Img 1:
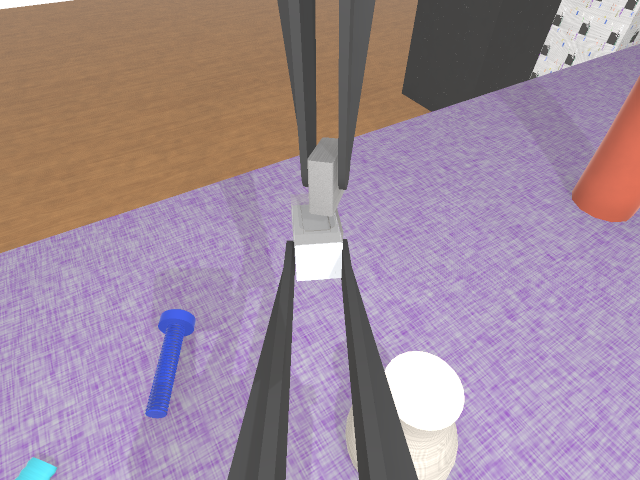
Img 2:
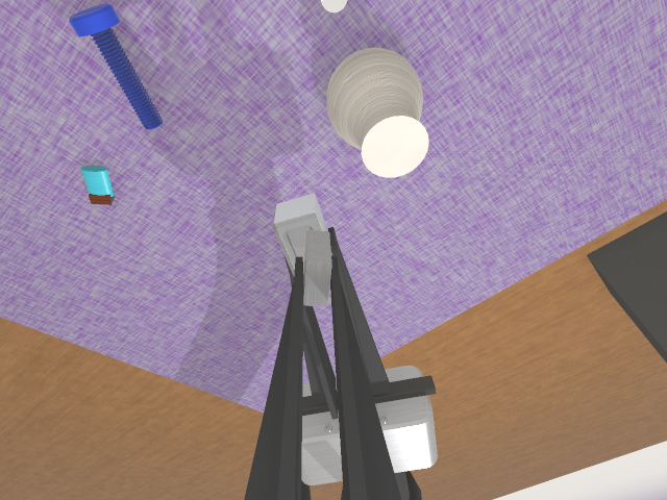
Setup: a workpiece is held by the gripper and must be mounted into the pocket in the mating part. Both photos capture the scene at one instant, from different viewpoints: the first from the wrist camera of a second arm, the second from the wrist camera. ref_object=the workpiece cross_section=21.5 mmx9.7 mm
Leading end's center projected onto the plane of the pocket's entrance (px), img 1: (327, 209)
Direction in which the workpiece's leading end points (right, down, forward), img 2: [-0.05, -0.56, 0.83]
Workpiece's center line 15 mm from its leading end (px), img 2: (317, 273)
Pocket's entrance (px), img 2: (305, 252)
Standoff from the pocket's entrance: 4 mm
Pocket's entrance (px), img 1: (315, 211)
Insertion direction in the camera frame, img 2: [-0.05, -0.55, 0.83]
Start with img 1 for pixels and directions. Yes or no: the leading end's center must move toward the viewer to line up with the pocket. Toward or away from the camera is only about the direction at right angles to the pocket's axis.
Yes
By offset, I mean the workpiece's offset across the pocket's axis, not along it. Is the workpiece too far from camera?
Yes
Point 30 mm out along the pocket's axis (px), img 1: (313, 142)
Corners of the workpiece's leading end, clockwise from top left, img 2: (306, 230), (329, 231), (325, 272), (303, 271)
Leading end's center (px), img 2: (316, 252)
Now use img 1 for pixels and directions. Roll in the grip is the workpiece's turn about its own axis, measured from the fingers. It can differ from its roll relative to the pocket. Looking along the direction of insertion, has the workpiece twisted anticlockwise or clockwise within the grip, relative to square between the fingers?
clockwise
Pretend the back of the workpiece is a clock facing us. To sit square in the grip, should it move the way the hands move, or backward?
It should move backward, 5.2°.
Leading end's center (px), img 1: (327, 201)
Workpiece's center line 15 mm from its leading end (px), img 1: (327, 167)
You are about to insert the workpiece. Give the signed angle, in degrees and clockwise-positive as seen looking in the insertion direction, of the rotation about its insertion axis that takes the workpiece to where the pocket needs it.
-21.5°
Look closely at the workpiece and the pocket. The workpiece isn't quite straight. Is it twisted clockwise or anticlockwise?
clockwise
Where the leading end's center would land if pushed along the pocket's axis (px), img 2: (316, 246)
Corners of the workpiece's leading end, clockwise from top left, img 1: (323, 186), (345, 189), (332, 216), (308, 213)
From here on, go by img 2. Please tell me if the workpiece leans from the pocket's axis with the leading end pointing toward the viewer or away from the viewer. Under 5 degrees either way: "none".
none
